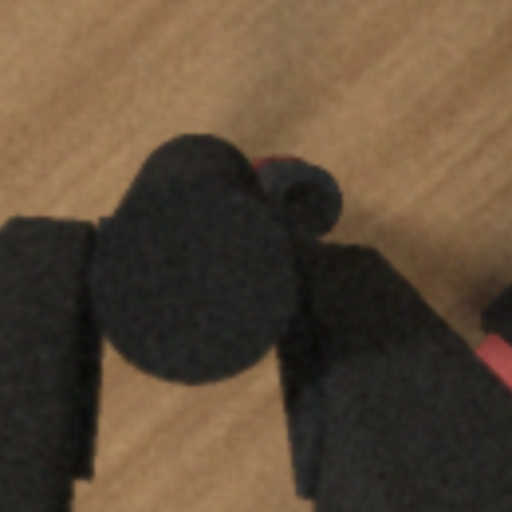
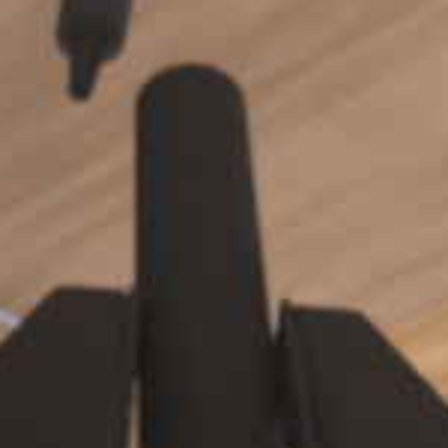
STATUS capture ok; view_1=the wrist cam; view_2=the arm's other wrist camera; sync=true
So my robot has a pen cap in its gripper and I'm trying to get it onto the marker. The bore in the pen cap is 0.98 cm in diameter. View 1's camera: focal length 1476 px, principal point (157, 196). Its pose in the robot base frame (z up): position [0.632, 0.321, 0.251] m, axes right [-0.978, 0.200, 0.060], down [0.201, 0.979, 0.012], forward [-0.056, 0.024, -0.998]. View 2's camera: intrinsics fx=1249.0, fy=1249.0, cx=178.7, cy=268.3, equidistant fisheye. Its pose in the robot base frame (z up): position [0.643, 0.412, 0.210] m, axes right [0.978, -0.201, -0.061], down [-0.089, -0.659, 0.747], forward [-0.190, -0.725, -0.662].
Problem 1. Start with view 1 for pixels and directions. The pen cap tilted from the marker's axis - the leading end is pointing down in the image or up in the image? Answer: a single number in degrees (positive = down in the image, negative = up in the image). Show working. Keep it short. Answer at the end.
Leading end at (197, 195)
50 mm back along its center line: (193, 264)
If it were straight, that would be at (264, 204)
The difference has a component of 60.2 px down in the image
At about 15.54 px/mm, that's 60.2 / 15.54 = 3.9 mm
Its back end leans asin(3.9 / 50) = 4° that way, so its leading end points up in the image
So: -4
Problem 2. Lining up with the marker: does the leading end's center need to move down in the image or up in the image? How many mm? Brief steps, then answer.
Leading end at (197, 195), marker at (319, 203)
Gap along the axis ≈ 0.9 mm
Pushed straight on, it lands at (196, 195)
Its miss has a component of 8.4 px up in the image
Scale that way ≈ 10.11 px/mm
Offset = 8.4 / 10.11 = 0.8 mm
So: 0.8 mm down
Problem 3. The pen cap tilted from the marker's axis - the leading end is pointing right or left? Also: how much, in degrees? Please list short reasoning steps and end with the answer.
Leading end at (197, 195)
50 mm back along its center line: (193, 264)
If it were straight, that would be at (264, 204)
The difference has a component of 70.1 px left
At about 15.48 px/mm, that's 70.1 / 15.48 = 4.5 mm
Its back end leans asin(4.5 / 50) = 5° that way, so its leading end points right
So: 5 degrees right
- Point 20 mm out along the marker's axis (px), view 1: (359, 207)
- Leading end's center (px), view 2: (189, 107)
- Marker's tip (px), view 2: (79, 92)
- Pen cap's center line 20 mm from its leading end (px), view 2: (197, 229)
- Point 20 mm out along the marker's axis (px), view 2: (56, 222)
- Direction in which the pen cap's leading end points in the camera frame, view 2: [-0.03, -0.69, 0.72]
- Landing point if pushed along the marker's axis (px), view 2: (190, 102)
